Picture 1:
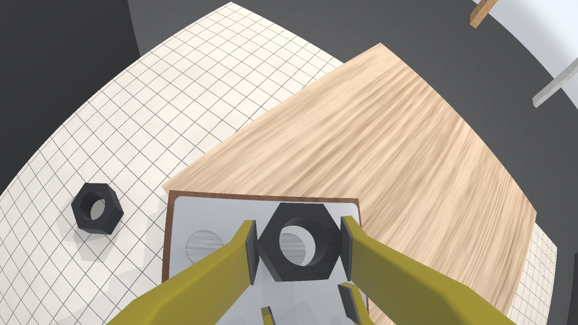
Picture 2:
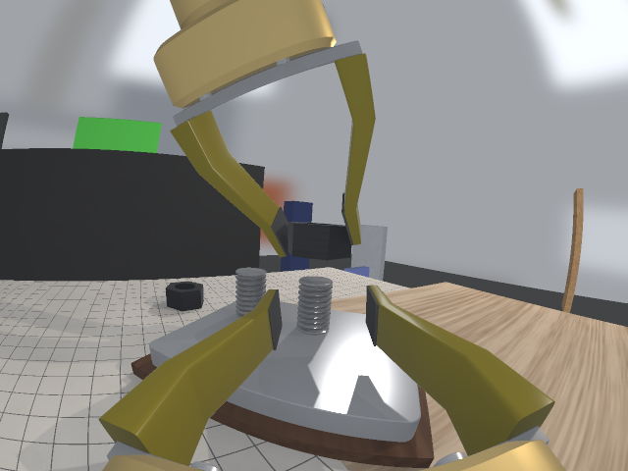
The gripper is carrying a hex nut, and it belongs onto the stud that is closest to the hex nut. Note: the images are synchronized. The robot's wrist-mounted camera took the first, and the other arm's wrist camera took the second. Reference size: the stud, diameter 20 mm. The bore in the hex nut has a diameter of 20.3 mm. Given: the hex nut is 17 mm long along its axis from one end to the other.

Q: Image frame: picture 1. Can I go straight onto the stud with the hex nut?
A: Yes. It's lined up and straight, so push it straight on.
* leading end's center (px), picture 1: [294, 246]
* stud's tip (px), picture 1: [287, 250]
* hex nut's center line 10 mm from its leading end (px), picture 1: [299, 243]
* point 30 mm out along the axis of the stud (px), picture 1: [302, 241]
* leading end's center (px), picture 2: [317, 254]
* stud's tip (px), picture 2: [316, 279]
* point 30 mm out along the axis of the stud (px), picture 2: [319, 226]
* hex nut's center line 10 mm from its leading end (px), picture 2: [318, 236]
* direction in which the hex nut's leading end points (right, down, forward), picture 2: [-0.07, 1.00, 0.07]
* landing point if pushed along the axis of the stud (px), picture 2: [316, 279]
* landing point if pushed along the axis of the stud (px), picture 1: [287, 250]
